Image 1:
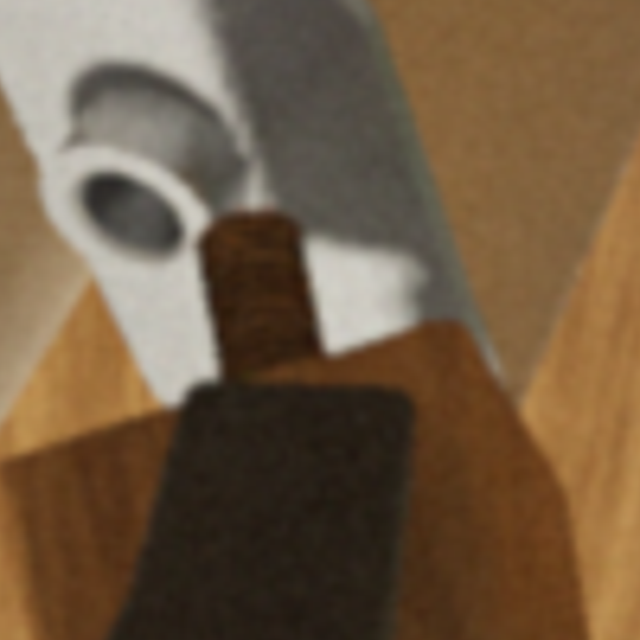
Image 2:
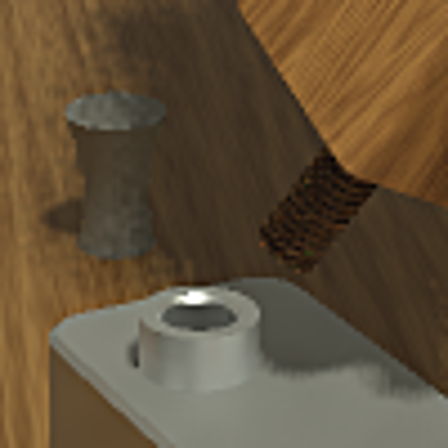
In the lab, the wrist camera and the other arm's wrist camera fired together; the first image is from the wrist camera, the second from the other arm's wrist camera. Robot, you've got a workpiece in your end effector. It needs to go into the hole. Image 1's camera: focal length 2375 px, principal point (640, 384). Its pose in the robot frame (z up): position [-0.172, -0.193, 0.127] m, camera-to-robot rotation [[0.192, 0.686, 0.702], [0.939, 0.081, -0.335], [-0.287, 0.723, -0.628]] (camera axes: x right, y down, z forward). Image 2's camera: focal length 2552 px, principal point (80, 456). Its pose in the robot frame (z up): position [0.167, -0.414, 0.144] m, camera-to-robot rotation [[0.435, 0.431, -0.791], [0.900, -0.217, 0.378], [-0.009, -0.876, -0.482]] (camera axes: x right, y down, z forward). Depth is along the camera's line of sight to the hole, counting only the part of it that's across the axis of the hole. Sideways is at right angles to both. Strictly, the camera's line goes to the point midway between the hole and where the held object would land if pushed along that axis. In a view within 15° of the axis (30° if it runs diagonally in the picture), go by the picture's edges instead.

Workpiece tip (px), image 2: (284, 251)
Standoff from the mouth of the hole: 3.9 mm
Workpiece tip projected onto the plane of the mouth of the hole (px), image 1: (268, 199)

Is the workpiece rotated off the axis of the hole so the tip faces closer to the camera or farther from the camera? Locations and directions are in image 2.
Farther
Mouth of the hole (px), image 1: (128, 217)
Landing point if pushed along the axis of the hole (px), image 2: (283, 281)

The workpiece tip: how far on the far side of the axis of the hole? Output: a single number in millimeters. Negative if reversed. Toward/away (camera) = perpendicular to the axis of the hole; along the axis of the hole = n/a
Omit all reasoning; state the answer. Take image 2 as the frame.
8.7

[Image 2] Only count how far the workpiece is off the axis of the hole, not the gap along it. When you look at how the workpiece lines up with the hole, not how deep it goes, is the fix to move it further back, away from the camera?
No
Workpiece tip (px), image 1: (247, 236)
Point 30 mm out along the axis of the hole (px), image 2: (202, 61)
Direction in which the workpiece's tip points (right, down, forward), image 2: [-0.54, 0.69, 0.48]

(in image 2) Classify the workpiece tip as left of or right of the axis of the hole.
Right

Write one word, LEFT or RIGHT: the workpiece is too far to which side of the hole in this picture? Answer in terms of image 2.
RIGHT
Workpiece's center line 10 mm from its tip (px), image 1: (272, 357)
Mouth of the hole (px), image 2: (198, 312)
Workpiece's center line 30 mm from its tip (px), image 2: (440, 51)

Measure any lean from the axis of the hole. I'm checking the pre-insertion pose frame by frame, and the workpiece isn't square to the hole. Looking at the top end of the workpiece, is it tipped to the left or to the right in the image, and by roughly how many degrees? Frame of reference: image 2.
To the right, about 33°

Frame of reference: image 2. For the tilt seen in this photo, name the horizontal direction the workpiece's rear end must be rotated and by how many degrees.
Left, 33°
